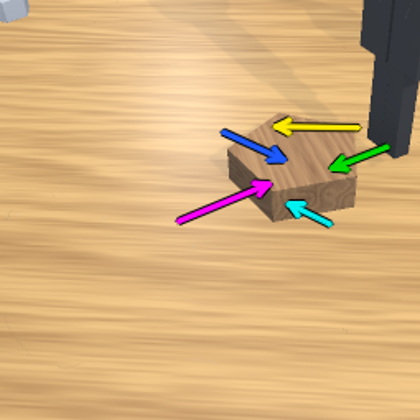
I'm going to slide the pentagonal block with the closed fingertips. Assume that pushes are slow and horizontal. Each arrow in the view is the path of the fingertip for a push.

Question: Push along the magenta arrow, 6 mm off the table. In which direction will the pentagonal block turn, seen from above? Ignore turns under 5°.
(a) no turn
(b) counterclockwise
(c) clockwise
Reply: a
